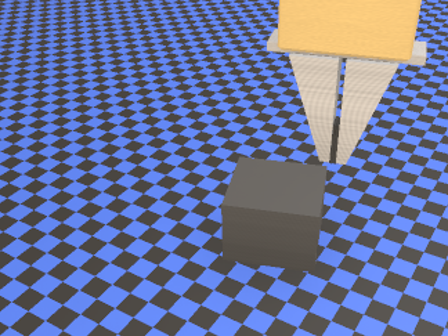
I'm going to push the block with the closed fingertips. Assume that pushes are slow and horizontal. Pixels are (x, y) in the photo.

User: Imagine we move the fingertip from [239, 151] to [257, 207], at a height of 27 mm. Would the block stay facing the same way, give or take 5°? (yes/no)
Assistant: no
